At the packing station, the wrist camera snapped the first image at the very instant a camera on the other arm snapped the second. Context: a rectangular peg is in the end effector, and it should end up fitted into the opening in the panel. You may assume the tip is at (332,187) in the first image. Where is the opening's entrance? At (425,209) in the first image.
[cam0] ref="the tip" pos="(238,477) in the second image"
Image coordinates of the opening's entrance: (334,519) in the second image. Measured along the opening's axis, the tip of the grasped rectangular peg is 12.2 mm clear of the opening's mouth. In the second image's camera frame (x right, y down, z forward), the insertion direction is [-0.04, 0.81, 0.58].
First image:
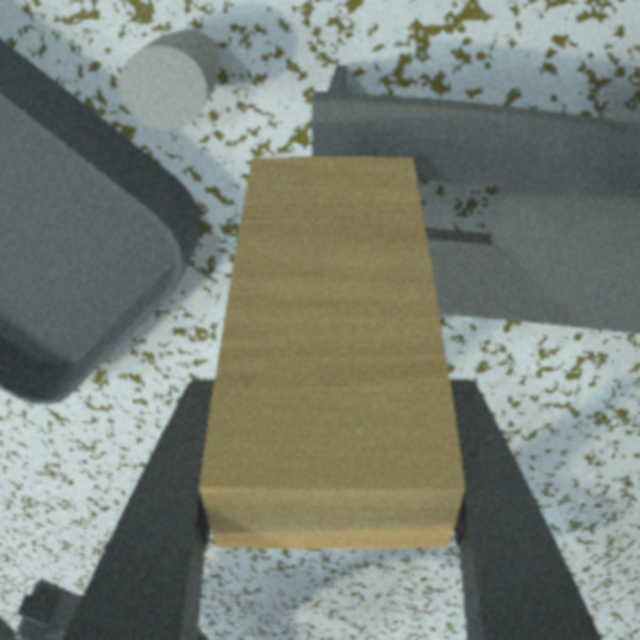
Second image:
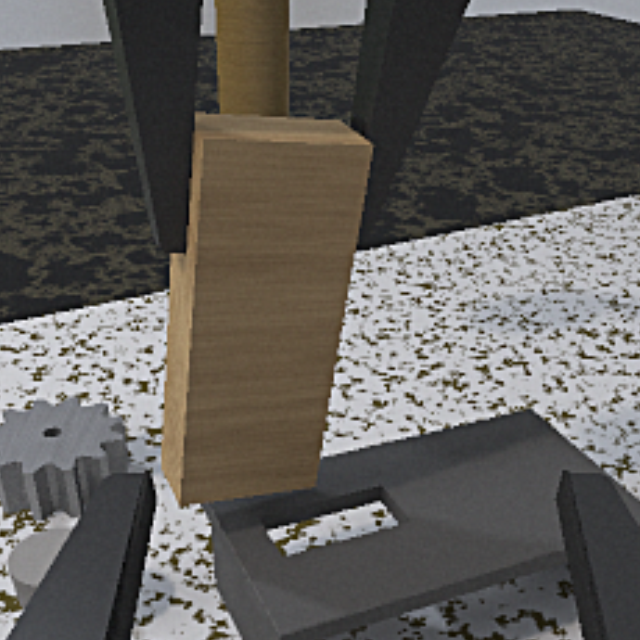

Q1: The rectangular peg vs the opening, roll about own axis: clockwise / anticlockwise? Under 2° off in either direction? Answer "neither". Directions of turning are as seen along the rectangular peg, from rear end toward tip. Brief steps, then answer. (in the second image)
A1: Across its tip, its midline runs from (169,486) to (302,468)
Matched to the opening, that would run from (169,486) to (302,468)
So it's rolled about 0°
=> neither
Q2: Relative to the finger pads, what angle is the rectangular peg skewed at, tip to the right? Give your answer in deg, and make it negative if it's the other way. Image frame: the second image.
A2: 0
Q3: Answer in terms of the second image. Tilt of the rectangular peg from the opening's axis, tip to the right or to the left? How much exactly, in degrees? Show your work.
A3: Tip at (238,477)
50 mm back along its center line: (258,297)
If it were straight, that would be at (229,295)
The difference has a component of 28.8 px to the right
At about 4.49 px/mm, that's 28.8 / 4.49 = 6.4 mm
Its rear end leans asin(6.4 / 50) = 7° that way, so its tip points to the left
=> Left, 7°
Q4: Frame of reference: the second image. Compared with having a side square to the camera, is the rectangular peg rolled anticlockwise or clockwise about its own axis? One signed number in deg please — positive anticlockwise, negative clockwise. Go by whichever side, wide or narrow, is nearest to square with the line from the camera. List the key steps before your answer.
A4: Across its tip, its midline runs from (169,486) to (302,468)
Square to the camera, that would run from (167,469) to (308,484)
So it's rolled about 23° anticlockwise
=> 23
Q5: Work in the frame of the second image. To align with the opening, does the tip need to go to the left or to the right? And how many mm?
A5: Right, 24.8 mm
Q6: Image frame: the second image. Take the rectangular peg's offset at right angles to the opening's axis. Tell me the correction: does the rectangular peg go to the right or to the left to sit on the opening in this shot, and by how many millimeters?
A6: To the right, 24.8 millimeters
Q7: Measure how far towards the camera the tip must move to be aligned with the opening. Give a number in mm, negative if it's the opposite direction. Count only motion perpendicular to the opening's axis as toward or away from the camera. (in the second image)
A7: 2.5
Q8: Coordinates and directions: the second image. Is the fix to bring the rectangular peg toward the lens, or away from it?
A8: Toward the lens, 2.5 mm.
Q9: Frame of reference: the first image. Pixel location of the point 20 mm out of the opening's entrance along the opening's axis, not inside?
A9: (424,254)
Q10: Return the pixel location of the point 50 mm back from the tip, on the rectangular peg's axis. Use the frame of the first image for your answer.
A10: (332,339)
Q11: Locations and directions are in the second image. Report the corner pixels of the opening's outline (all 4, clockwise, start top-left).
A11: (258,516), (381,485), (411,521), (282,556)
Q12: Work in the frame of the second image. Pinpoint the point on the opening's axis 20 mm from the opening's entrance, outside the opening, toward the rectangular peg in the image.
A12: (336,456)
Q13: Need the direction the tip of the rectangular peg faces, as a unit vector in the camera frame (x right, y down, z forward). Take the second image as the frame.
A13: [-0.16, 0.81, 0.57]
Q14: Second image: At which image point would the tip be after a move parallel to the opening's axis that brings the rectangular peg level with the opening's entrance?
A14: (240,514)
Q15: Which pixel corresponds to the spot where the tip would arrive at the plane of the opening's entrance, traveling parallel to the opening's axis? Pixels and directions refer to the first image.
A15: (338,163)
